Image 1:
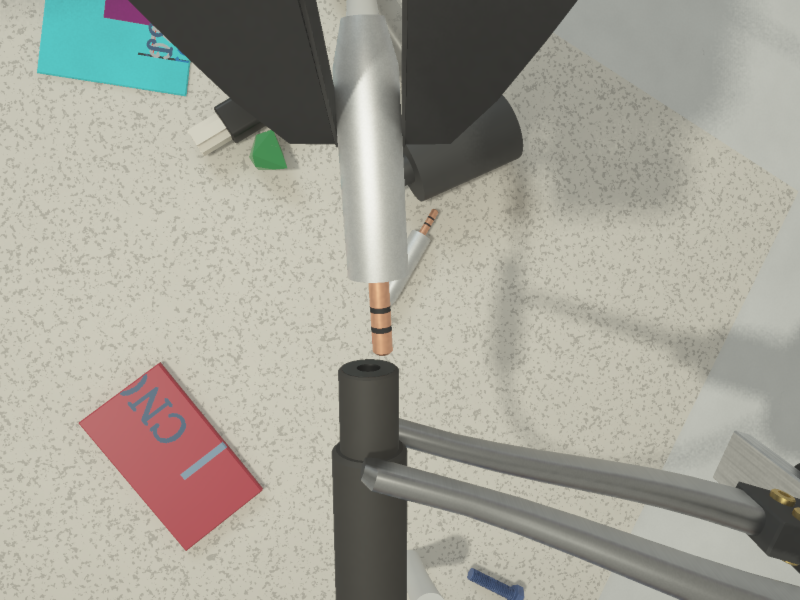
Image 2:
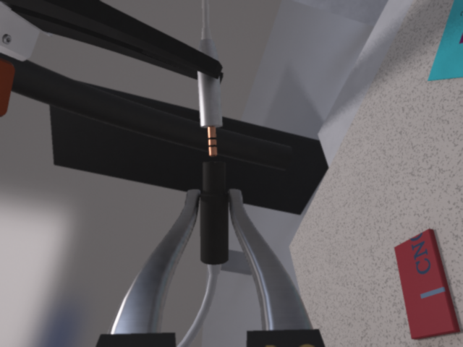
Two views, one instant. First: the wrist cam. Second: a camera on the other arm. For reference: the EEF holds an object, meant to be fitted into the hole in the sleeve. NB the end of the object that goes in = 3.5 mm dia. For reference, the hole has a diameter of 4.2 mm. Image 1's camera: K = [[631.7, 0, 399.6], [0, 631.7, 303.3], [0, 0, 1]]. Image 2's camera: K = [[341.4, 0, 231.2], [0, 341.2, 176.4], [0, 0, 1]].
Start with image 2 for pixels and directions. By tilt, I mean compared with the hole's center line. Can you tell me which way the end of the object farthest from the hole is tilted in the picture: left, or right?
Left
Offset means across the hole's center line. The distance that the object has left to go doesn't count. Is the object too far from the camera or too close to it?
Too close to the camera, by 2.5 mm.
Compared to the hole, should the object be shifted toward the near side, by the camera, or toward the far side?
Toward the far side, 2.5 mm.
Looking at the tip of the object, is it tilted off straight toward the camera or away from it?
Toward
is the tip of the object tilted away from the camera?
no
